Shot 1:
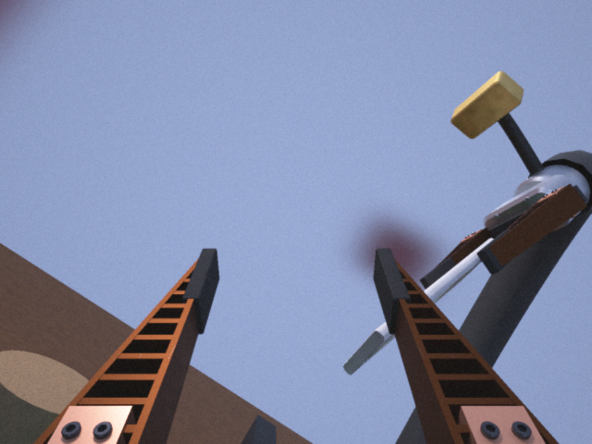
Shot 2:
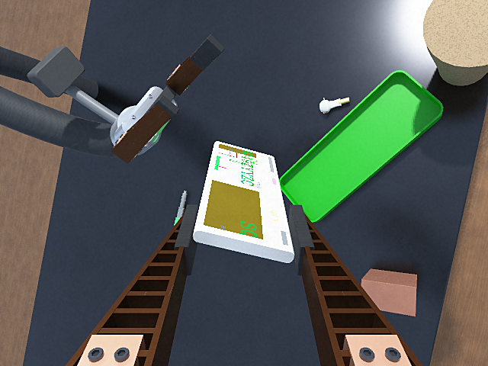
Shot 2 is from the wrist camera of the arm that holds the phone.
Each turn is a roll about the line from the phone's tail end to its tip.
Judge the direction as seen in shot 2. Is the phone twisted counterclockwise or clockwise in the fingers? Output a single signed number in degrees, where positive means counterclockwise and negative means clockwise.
-16
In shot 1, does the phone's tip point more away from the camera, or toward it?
Toward
